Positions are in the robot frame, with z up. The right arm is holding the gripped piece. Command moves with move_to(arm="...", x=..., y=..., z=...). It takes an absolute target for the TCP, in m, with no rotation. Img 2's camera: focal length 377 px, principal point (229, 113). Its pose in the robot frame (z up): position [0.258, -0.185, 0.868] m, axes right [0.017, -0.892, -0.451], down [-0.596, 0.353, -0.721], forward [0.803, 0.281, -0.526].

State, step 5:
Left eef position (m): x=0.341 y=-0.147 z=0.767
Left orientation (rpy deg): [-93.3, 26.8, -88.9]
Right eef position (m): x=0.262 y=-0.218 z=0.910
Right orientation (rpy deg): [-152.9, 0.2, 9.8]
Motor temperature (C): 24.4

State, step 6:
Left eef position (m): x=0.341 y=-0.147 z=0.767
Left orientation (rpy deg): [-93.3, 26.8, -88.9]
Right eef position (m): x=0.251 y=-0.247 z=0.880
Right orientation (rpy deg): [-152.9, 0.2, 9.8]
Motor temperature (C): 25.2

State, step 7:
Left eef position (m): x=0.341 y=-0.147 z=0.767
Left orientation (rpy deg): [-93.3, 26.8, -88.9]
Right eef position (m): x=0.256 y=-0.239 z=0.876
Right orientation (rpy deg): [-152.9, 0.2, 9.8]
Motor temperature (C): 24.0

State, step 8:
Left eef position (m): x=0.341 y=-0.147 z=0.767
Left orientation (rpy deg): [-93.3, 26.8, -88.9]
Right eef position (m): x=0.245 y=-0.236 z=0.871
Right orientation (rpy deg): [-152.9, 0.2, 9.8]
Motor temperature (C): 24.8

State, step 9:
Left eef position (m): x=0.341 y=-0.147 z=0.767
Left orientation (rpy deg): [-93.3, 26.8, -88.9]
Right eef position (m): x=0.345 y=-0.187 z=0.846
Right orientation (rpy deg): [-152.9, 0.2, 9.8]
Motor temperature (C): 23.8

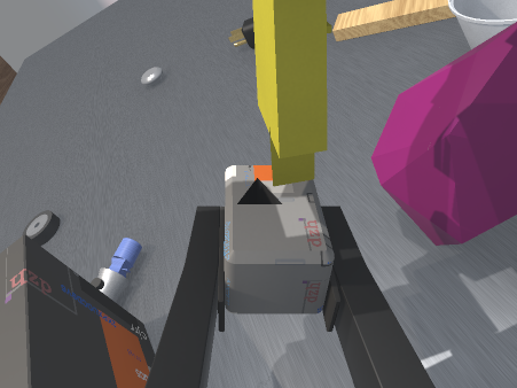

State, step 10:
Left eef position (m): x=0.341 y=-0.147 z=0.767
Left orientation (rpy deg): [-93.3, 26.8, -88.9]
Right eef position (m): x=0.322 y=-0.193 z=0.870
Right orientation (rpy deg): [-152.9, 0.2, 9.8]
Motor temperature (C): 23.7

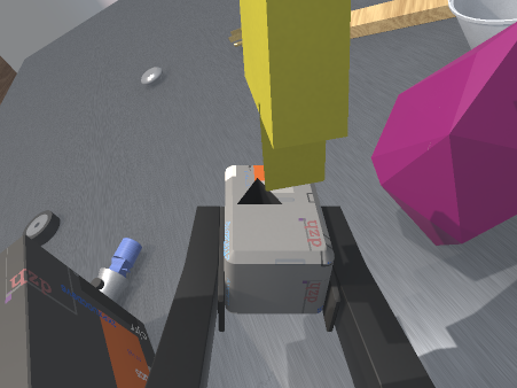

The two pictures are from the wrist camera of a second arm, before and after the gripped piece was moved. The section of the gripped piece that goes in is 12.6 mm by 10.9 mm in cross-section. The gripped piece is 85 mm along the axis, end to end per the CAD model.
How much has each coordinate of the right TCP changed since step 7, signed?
x=0.066 y=0.046 z=-0.006
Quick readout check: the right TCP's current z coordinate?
0.870
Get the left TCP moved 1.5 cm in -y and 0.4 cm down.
move_to(arm="left", x=0.341, y=-0.162, z=0.763)
